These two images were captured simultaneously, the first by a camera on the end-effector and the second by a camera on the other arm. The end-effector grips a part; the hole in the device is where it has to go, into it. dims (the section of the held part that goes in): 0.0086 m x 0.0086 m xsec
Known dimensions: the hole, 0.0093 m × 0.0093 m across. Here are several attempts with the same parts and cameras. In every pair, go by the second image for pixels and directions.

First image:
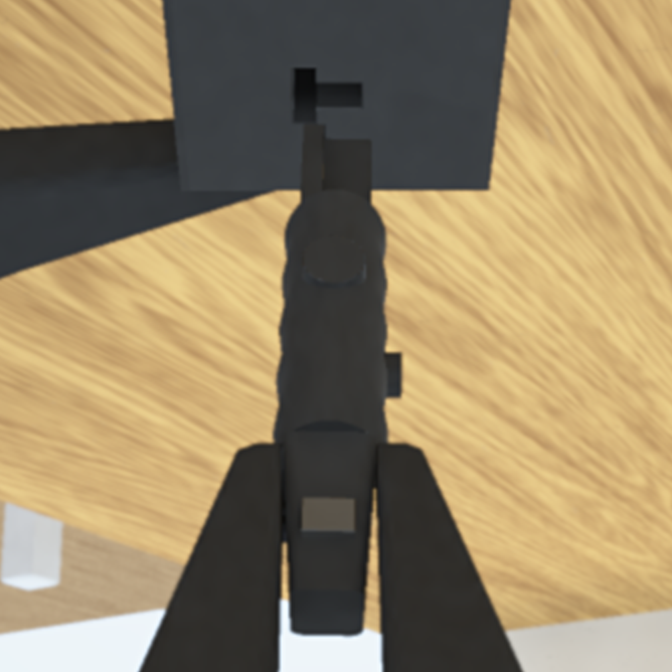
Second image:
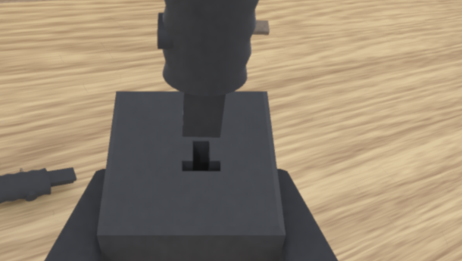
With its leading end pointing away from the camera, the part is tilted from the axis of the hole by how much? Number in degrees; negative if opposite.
1

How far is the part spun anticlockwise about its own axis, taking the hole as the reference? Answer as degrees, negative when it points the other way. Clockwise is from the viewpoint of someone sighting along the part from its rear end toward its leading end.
0

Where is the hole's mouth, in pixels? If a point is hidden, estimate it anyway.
(201, 155)

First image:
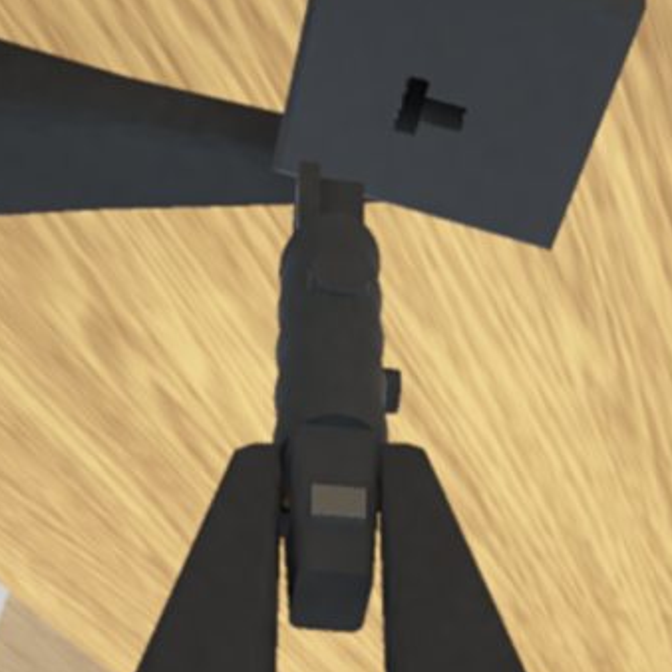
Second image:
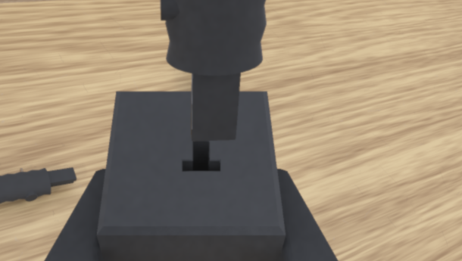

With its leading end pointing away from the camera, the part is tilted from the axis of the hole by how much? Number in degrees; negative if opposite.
-12

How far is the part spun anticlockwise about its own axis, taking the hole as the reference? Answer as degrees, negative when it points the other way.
4

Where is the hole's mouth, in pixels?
(201, 155)

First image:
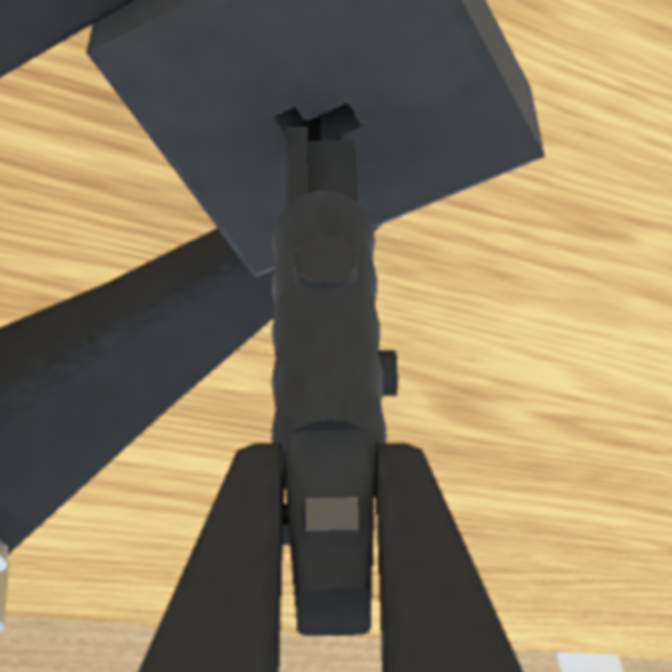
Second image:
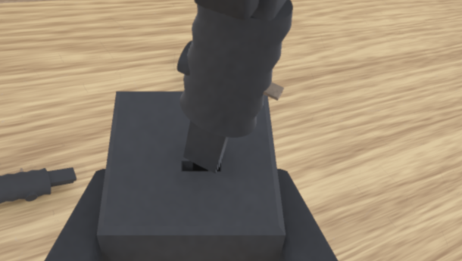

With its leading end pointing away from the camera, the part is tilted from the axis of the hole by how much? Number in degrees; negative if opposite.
2

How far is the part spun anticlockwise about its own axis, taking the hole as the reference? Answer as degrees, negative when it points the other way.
-28

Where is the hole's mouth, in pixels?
(201, 155)

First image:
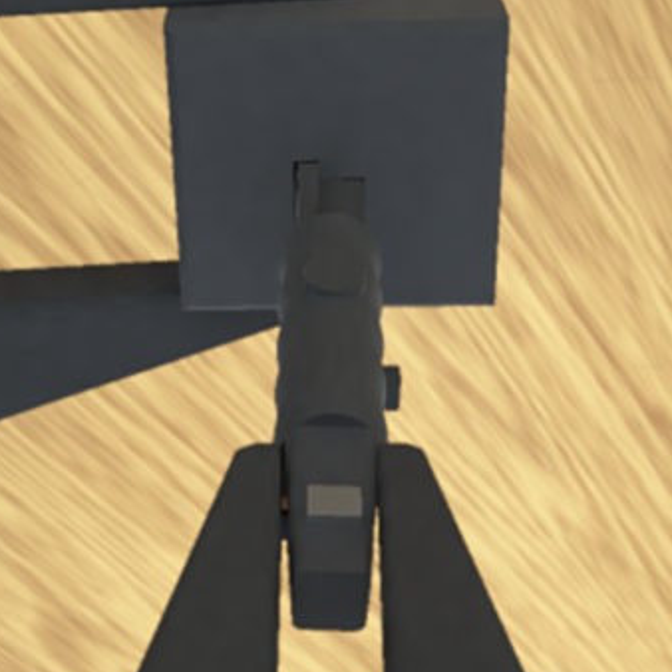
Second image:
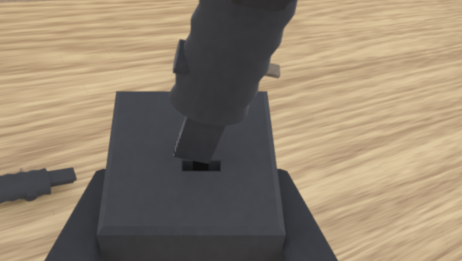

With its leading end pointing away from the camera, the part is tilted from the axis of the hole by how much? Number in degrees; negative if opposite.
1

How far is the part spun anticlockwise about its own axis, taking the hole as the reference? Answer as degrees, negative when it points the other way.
-4

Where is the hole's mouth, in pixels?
(201, 155)

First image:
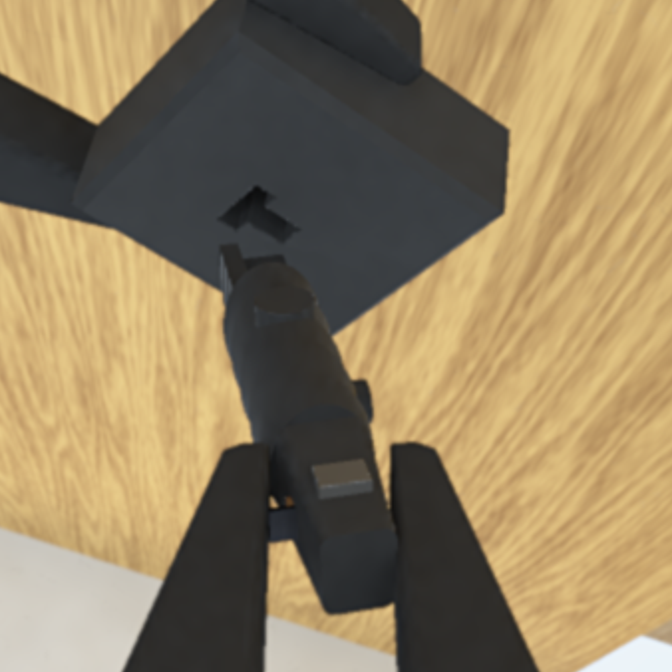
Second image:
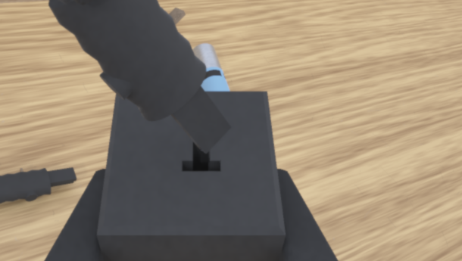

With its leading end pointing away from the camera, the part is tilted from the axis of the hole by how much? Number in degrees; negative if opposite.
-1

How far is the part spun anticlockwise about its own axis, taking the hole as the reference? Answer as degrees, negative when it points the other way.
39

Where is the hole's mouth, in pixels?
(201, 155)

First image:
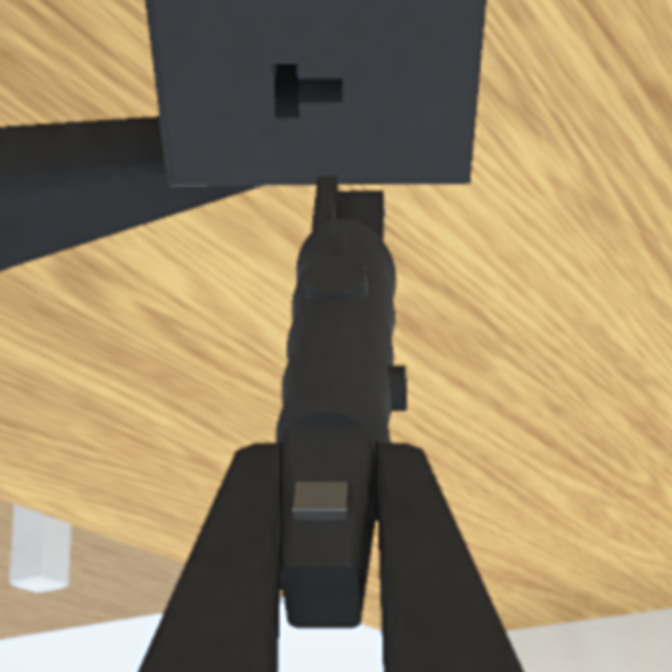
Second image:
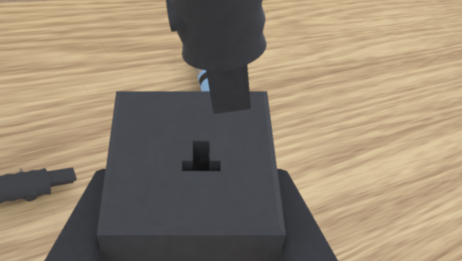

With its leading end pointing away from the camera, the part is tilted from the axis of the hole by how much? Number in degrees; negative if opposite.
4

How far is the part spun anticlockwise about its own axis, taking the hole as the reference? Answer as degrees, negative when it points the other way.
4

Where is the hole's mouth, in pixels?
(201, 155)
